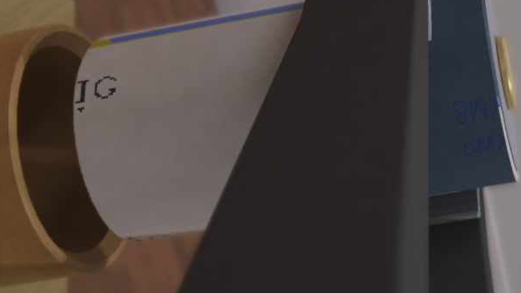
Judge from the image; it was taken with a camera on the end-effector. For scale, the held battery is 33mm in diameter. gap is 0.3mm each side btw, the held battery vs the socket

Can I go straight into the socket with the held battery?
Yes. It's lined up and straight, so slide it straight in.
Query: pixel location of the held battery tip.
[124, 138]
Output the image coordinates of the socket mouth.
[82, 146]
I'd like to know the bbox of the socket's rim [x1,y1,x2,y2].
[24, 43, 130, 251]
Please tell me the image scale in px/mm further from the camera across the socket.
3.0
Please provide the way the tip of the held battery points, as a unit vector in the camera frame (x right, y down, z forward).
[-0.98, 0.17, 0.13]
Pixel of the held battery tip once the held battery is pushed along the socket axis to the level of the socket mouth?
[83, 145]
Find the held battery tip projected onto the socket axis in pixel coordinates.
[124, 138]
